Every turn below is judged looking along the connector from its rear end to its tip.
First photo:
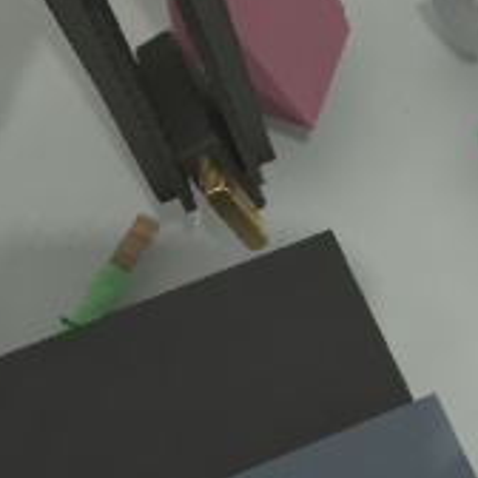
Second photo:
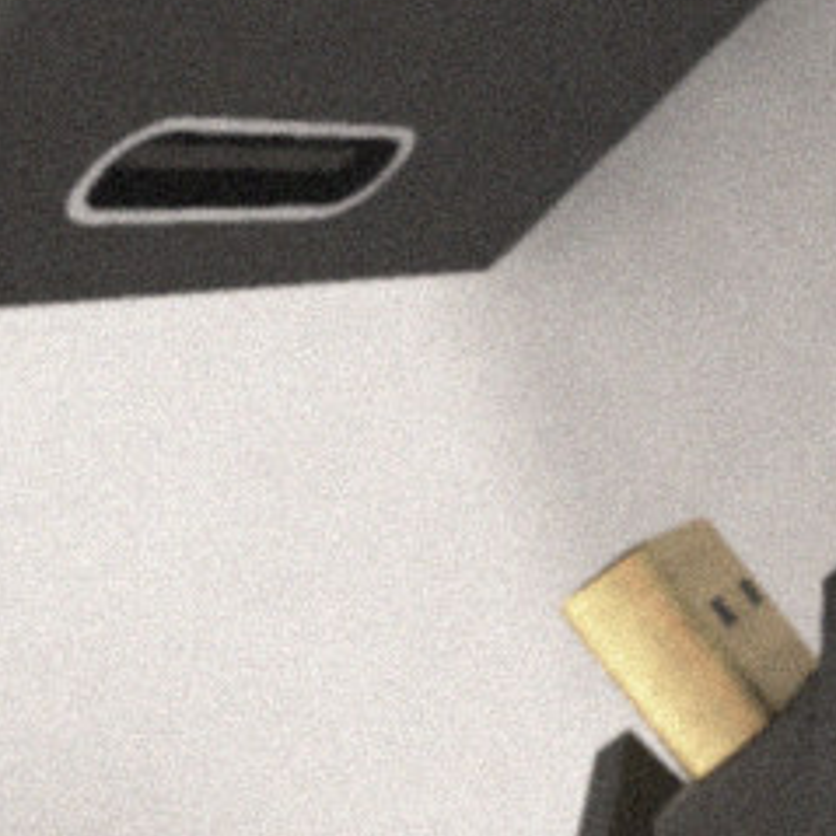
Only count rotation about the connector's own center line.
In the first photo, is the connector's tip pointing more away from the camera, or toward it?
Toward

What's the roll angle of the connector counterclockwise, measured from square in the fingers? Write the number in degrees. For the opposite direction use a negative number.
-11
